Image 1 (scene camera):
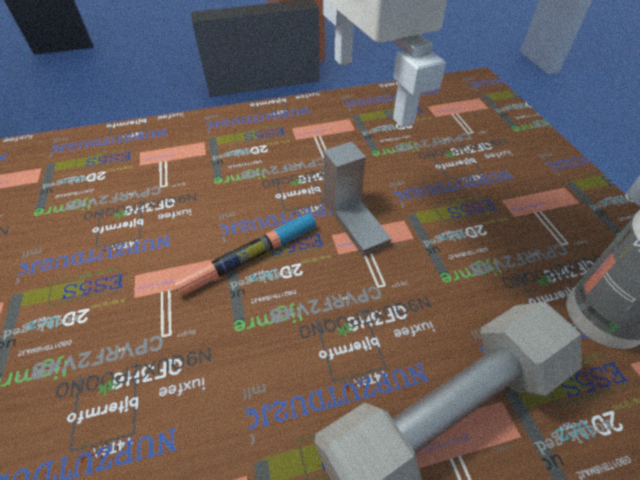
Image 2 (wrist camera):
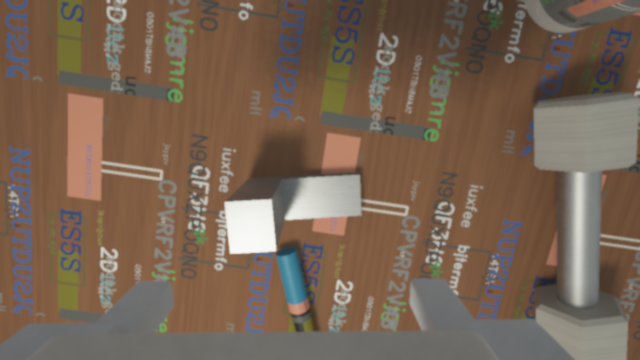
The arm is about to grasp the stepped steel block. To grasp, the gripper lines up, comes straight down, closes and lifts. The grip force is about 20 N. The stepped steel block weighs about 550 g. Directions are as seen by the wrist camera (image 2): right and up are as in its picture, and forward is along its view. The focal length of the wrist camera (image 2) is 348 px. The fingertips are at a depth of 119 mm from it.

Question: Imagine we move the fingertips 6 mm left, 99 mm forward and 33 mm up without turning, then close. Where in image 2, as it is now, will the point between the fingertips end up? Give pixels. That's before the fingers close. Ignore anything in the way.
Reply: (294, 188)

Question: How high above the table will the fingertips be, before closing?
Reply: 41 mm

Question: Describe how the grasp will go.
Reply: It's held firmly, and lifts cleanly.
